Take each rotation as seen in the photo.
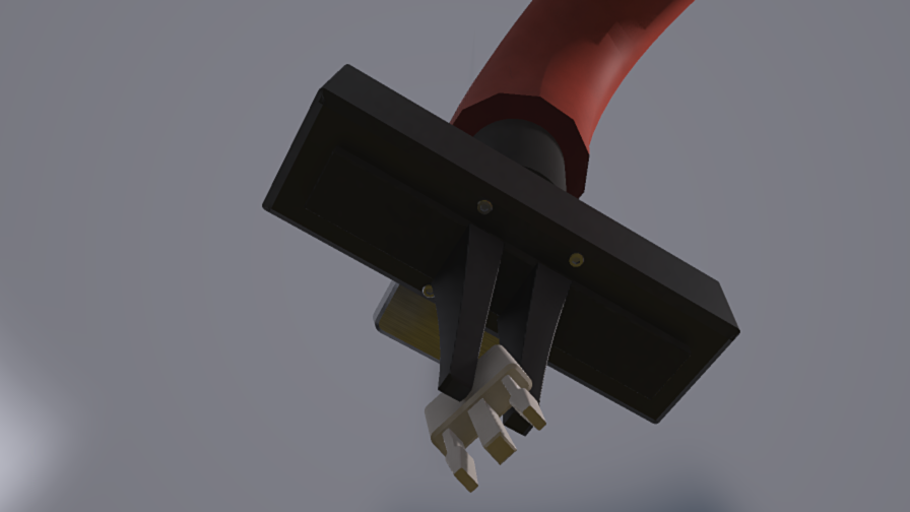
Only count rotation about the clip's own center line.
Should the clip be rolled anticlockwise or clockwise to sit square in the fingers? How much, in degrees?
anticlockwise, 19°
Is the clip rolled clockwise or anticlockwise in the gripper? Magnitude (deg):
clockwise, 19°
